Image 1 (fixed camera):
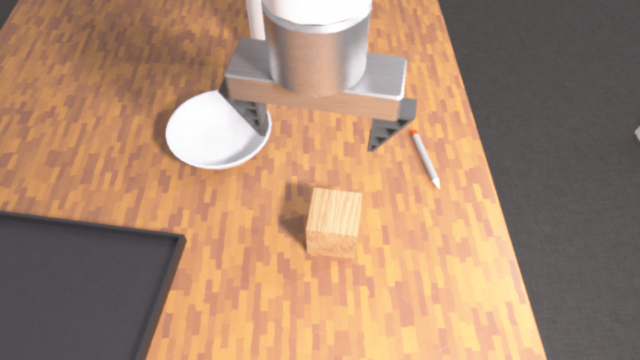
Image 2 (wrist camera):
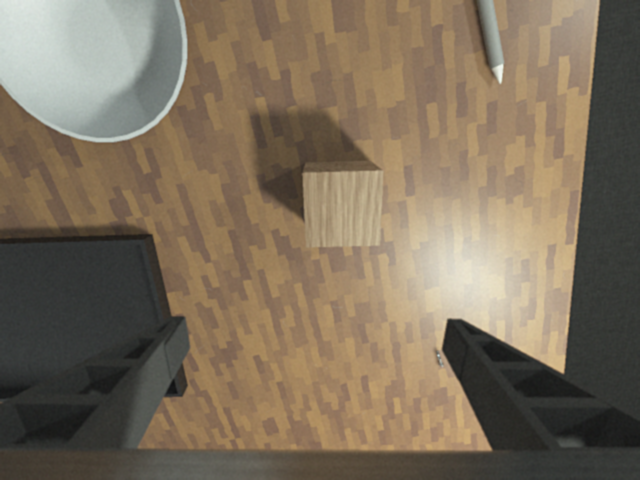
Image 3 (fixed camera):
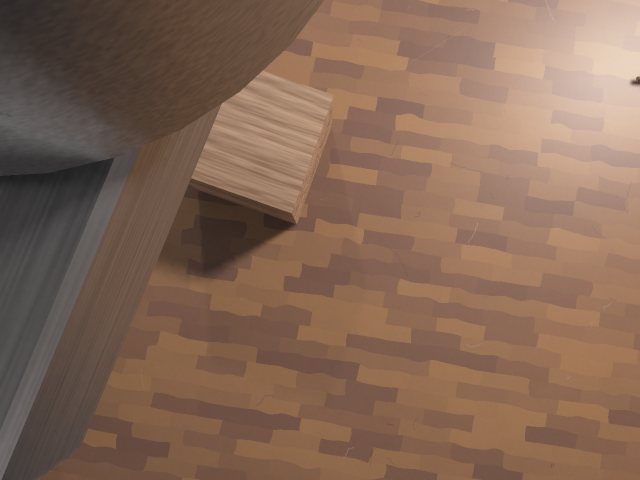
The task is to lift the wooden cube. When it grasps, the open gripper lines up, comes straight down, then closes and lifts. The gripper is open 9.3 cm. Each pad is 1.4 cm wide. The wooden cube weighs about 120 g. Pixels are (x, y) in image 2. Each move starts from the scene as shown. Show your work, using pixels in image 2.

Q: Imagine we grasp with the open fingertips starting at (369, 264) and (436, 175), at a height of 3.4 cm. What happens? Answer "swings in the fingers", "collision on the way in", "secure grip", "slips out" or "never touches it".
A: Way in: clear.
Between the pads: nothing. They close 0.5 cm to the side of it.
Answer: never touches it

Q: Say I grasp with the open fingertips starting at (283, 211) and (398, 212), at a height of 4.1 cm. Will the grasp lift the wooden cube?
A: Way in: clear.
The fingers overlap it by 1.7 cm from their tips.
Width at the pads: 5.8 cm
Once gripped, the pads press on it head-on.
Weight: about 120 g
Center of mass: (340, 201), 0.6 cm horizontally from the middle of where it's gripped
The pads can hold that.
Answer: Yes
